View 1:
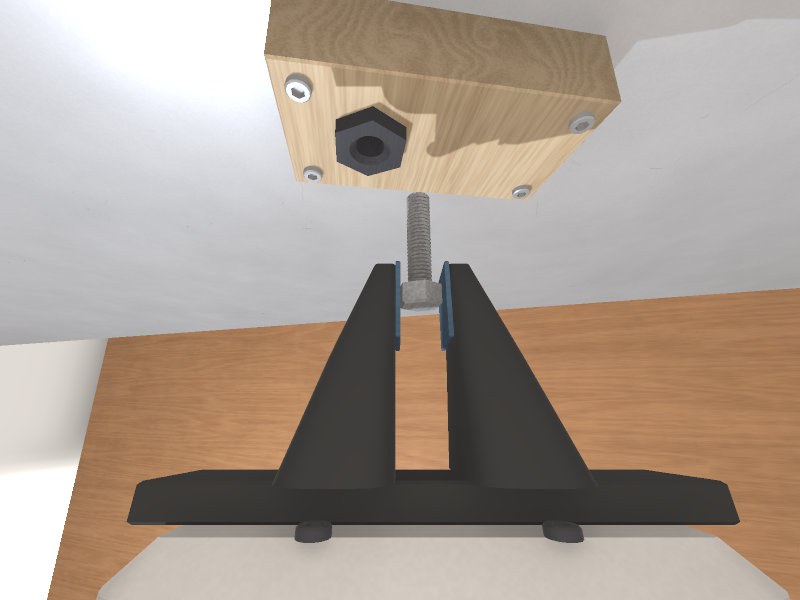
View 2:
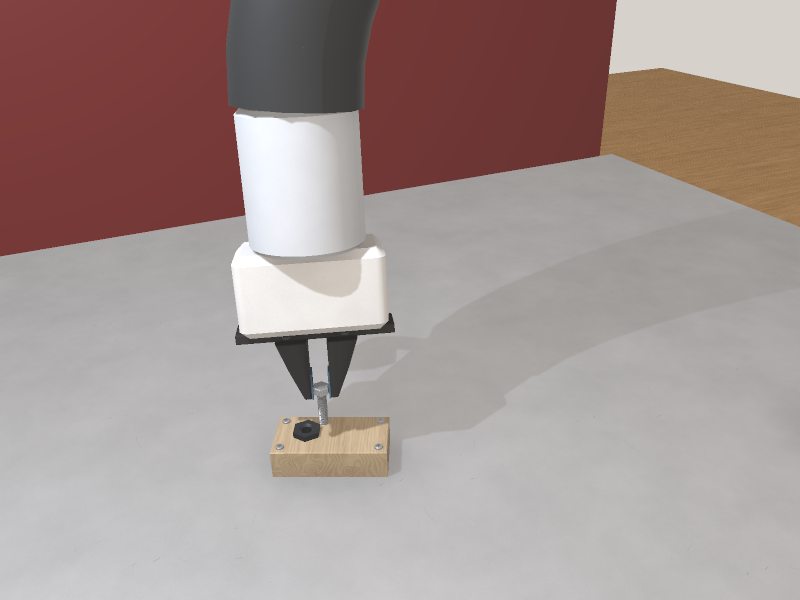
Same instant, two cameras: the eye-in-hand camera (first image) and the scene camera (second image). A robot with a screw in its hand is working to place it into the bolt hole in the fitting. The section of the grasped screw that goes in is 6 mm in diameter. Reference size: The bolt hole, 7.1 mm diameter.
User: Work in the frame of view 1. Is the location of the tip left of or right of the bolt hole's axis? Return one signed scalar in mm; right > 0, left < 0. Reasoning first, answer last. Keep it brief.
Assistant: Tip at (417, 198), bolt hole at (370, 151)
Gap along the axis ≈ 8.3 mm
Pushed straight in, it lands at (417, 170)
Its miss has a component of 47.0 px right
Scale that way ≈ 3.93 px/mm
Offset = 47.0 / 3.93 = 12.0 mm
Answer: 12.0
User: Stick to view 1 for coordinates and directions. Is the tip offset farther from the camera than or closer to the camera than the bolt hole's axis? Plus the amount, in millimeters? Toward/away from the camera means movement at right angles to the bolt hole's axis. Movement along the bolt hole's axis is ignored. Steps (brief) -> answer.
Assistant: View 1: tip at (417, 198), bolt hole at (370, 151)
View 2: tip at (324, 423), bolt hole at (306, 428)
Let g be the gap along the axis, d the offset away from view 1's camera, and s the offset to the right in view 1
s ≈ 11.9 mm
In view 1 it looks 10.2 mm out along the axis: 0.76 g + 0.64 d - 0.06 s = 10.2
In view 2 it looks 2.0 mm out along the axis: 0.8 g - 0.6 d - 0.04 s = 2.0
Solving: g = 8.4 mm, d = 7.1 mm
Answer: Farther, 7.1 mm
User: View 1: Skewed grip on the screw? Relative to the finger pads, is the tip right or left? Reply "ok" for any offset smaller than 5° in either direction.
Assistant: ok
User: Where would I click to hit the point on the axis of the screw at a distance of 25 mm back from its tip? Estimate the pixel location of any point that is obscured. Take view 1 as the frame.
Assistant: (420, 290)
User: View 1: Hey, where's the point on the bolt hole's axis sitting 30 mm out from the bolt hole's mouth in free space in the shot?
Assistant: (367, 266)
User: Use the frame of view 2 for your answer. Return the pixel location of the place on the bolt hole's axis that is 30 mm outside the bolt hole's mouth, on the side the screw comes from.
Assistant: (302, 390)
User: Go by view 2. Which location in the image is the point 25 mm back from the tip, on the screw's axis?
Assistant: (321, 390)
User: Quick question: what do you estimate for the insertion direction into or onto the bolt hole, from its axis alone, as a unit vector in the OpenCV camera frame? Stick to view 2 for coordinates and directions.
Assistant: [0.02, 0.88, 0.47]
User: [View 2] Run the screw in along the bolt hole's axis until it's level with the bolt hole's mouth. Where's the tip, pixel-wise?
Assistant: (325, 433)
